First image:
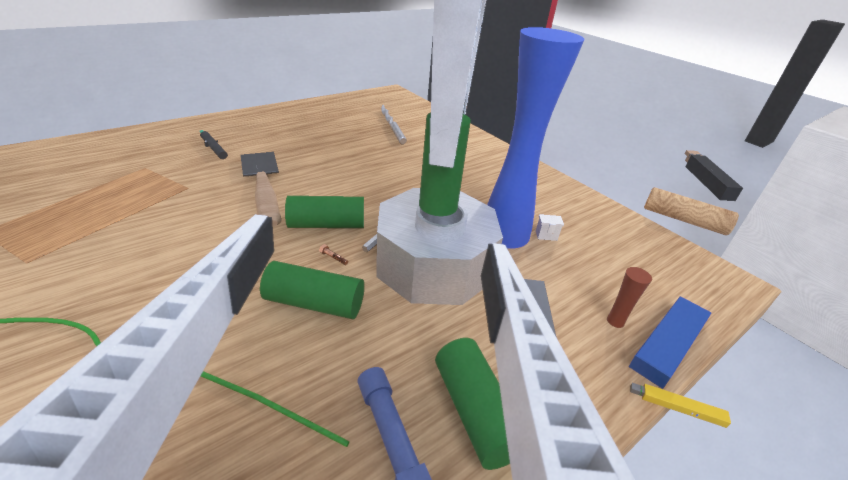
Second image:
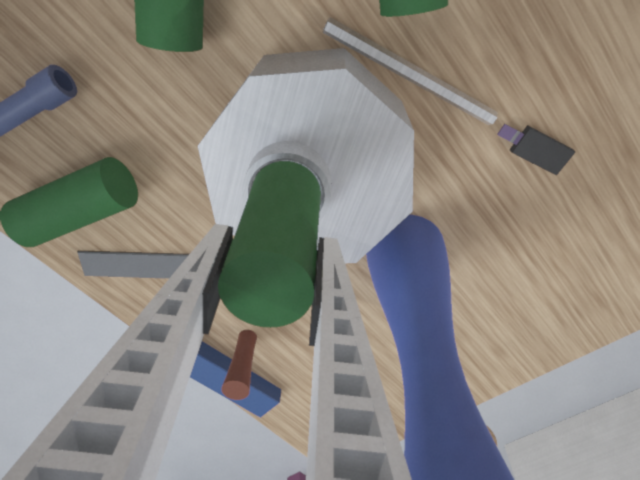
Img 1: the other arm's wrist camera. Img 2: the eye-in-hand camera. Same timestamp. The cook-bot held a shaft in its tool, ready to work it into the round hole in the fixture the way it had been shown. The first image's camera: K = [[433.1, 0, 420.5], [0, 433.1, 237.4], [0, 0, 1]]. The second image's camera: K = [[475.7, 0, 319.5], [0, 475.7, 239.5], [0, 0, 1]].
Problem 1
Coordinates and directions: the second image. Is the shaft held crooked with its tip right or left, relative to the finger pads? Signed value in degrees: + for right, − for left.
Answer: 0

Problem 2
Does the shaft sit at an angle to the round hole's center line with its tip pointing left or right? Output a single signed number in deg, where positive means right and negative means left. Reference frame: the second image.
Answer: 0

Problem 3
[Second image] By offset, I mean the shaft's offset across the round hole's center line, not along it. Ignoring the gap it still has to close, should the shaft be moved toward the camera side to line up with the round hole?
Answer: No

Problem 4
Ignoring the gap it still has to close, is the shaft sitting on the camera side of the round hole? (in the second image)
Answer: Yes
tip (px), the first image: [438, 205]
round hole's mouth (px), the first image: [442, 211]
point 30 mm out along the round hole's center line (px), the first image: [447, 169]
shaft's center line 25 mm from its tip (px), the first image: [442, 169]
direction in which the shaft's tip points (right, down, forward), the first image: [-0.07, 0.80, 0.60]
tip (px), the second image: [286, 193]
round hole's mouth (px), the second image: [286, 194]
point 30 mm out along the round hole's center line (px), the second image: [277, 237]
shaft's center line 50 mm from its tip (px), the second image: [269, 276]
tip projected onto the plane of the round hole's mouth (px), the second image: [287, 187]
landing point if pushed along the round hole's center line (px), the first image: [437, 210]
